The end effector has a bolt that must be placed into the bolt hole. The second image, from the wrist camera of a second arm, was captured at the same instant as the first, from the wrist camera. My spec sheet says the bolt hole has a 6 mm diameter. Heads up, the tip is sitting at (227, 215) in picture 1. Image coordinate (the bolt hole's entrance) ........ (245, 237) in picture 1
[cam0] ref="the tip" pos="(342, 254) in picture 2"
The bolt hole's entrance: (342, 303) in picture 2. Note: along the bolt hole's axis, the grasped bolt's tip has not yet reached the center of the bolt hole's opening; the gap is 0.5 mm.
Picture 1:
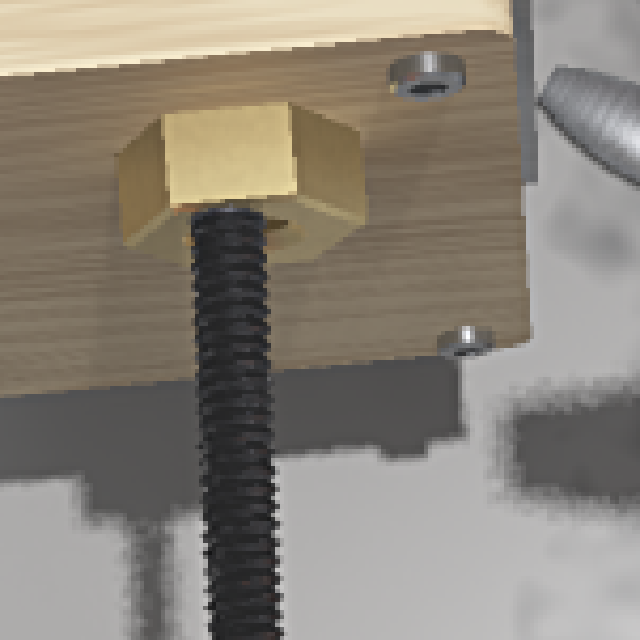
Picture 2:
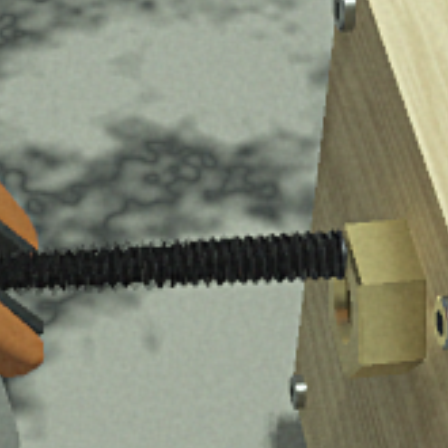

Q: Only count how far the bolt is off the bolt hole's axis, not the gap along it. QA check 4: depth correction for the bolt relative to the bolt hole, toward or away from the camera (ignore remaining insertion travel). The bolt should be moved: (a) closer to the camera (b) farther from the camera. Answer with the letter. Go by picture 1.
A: b

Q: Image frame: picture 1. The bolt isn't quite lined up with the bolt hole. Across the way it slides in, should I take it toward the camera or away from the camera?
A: away

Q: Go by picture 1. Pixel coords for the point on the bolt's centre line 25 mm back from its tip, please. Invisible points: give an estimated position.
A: (244, 606)

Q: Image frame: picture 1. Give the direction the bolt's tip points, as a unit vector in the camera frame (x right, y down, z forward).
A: [-0.06, -0.99, 0.13]

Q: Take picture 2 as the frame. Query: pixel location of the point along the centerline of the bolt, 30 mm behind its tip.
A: (28, 271)

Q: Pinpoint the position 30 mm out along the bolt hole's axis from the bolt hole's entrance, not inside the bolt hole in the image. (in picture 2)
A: (38, 332)

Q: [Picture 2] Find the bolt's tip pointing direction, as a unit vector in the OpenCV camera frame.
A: [1.00, -0.05, 0.00]

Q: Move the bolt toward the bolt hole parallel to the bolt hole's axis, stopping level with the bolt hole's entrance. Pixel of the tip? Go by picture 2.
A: (347, 254)

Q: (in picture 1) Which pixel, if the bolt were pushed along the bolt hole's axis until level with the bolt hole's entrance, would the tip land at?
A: (226, 208)

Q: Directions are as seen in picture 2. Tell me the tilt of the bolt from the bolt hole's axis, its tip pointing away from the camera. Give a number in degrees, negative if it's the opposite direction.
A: -1
